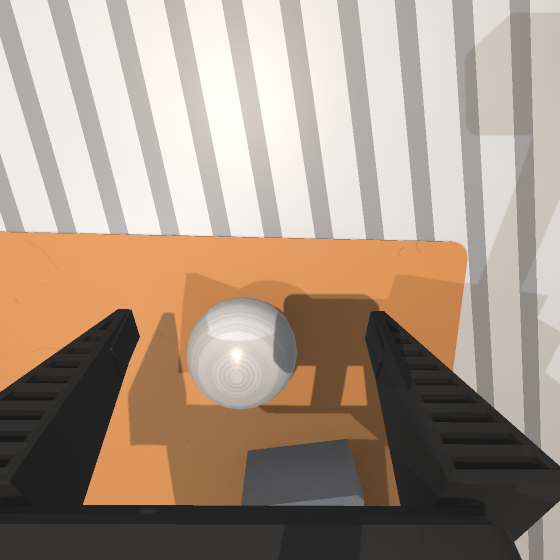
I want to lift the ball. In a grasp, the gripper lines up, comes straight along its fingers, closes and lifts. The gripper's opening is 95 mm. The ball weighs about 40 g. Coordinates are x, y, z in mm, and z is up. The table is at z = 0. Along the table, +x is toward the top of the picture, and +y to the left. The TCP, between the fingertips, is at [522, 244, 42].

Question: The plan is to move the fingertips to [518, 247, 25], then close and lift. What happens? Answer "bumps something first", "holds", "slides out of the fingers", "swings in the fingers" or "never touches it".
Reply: holds

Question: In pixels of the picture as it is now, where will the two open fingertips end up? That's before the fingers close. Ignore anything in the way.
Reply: [143, 319] and [350, 321]

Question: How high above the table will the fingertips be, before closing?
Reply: 25 mm

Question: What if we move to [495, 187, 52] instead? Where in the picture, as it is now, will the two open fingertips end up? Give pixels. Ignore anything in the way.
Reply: [274, 396] and [512, 398]

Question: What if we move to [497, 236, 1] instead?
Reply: [183, 343] and [361, 344]

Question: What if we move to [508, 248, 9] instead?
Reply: [154, 328] and [342, 330]

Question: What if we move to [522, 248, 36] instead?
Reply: [132, 318] and [354, 320]

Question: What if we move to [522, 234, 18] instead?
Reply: [176, 307] and [376, 308]

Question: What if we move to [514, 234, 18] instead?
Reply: [178, 322] and [376, 323]

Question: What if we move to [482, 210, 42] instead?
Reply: [222, 410] and [441, 411]

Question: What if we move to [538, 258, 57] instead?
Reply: [77, 295] and [342, 297]
